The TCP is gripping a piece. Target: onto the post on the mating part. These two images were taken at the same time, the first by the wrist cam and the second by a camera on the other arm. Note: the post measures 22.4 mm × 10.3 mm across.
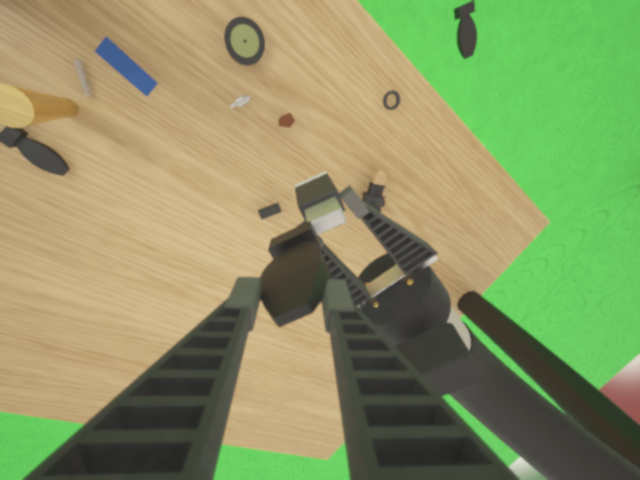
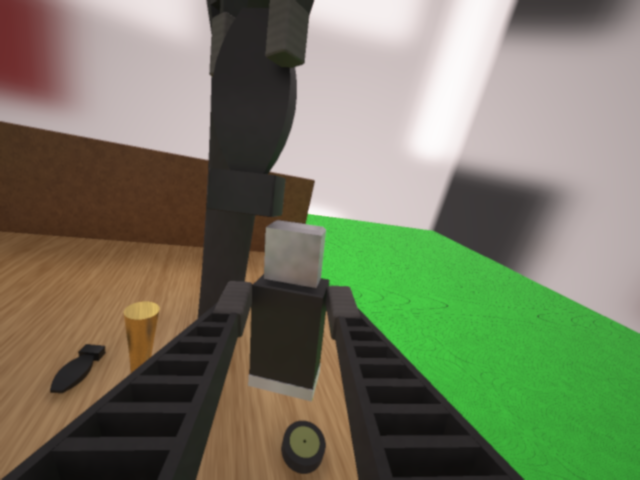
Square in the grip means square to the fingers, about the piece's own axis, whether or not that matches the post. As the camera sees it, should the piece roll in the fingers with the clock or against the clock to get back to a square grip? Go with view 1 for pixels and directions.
with the clock
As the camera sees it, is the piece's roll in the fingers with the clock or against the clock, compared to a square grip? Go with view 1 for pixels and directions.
against the clock
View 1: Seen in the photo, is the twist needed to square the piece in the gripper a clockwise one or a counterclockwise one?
It's a clockwise twist.
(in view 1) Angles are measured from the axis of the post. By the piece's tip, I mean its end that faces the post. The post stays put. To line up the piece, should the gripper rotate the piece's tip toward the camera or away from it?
Rotate the tip 8° toward the camera.
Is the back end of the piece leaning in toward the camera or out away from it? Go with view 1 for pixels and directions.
toward
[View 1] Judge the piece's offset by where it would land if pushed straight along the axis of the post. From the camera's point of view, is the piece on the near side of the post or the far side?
The far side.
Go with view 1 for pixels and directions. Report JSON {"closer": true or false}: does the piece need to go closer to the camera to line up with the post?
{"closer": true}
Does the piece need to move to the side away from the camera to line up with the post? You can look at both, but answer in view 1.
No
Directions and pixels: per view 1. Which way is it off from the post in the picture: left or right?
Left
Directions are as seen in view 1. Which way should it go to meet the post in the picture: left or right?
Right
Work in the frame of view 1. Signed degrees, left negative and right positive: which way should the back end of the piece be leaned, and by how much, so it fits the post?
+2°
